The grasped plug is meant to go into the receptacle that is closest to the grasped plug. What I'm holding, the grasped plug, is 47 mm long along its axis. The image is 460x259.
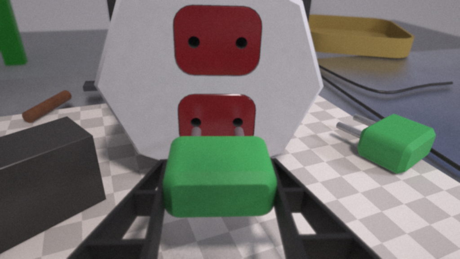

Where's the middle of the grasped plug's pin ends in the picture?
(217, 130)
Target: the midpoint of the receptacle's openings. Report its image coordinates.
(216, 122)
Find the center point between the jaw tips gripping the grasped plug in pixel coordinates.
(218, 166)
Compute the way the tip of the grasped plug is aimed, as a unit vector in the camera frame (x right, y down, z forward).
[-0.06, -0.48, 0.88]
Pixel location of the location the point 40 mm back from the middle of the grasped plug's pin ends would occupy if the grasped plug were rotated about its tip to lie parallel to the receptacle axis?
(220, 188)
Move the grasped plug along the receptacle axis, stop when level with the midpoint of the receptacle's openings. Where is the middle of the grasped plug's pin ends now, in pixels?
(217, 127)
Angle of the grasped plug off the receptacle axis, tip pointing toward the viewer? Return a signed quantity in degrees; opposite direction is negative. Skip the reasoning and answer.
-1
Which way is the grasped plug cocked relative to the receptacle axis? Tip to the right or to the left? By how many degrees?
0 degrees
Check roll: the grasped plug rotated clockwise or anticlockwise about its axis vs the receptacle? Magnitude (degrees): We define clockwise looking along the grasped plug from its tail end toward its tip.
0 degrees
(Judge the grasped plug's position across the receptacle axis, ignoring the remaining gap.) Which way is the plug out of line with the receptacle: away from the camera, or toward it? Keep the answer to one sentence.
It is out of line away from the camera.
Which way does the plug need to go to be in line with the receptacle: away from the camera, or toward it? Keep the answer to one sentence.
It needs to go toward the camera.
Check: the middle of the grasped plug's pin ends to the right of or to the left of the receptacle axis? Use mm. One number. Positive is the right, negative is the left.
0
